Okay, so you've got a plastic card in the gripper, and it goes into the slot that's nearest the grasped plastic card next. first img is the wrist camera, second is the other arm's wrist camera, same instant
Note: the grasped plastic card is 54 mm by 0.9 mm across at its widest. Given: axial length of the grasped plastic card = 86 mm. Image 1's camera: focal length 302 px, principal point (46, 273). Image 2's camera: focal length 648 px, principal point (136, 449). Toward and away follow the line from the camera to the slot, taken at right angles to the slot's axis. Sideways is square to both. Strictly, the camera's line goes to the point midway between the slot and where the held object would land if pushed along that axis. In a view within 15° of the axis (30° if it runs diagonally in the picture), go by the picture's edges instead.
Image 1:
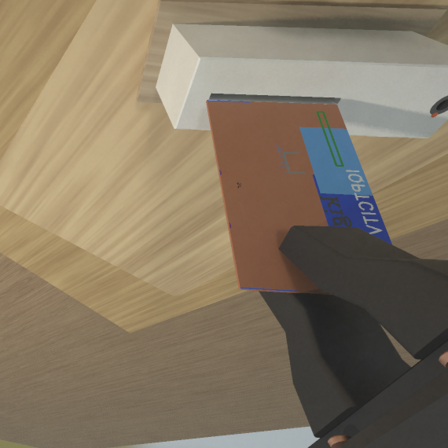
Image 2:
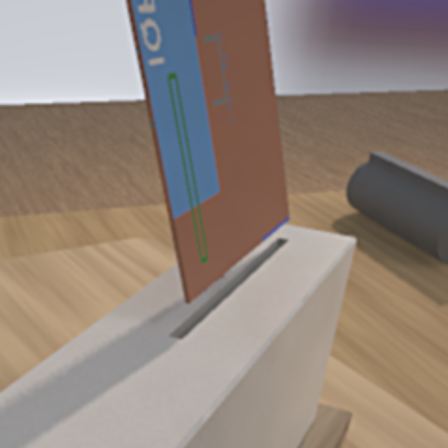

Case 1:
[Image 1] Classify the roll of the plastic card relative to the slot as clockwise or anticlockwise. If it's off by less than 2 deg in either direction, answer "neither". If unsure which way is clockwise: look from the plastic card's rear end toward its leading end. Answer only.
neither
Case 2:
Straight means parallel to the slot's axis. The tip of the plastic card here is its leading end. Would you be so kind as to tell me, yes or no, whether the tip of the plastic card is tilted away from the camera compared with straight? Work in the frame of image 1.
No
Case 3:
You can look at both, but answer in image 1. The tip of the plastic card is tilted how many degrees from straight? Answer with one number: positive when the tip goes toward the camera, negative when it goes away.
+8°
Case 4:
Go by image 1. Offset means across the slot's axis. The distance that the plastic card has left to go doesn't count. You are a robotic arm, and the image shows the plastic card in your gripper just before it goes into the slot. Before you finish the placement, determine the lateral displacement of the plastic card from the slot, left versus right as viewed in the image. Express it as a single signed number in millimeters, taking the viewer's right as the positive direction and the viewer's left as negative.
-1.7 mm
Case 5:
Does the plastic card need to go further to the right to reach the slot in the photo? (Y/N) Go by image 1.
Y
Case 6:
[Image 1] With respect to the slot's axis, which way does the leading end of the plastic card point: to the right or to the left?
right
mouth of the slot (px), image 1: (274, 98)
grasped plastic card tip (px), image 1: (270, 102)
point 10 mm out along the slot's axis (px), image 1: (284, 108)
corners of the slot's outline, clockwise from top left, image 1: (211, 93), (341, 97), (337, 104), (208, 99)
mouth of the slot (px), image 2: (237, 280)
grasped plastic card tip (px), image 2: (245, 255)
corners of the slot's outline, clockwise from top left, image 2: (168, 335), (278, 237), (289, 239), (181, 339)
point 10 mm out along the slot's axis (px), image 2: (243, 230)
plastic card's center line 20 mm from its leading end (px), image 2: (229, 147)
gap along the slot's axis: 4.0 mm
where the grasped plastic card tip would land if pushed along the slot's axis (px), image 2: (243, 275)
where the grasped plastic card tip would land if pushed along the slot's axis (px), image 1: (266, 98)
